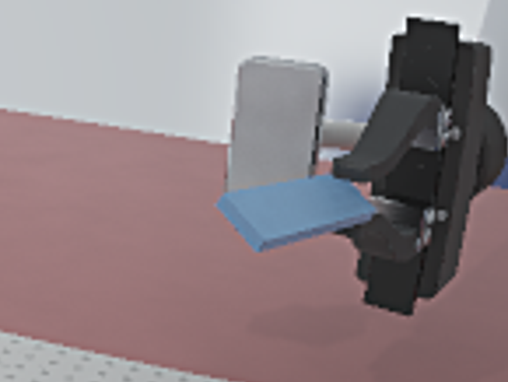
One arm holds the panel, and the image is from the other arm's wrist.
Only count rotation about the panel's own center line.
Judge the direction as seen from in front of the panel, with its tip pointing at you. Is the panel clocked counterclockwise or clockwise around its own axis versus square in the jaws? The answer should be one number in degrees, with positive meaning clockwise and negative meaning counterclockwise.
30

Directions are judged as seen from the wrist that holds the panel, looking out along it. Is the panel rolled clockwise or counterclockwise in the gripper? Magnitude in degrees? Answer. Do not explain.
Counterclockwise, 30°
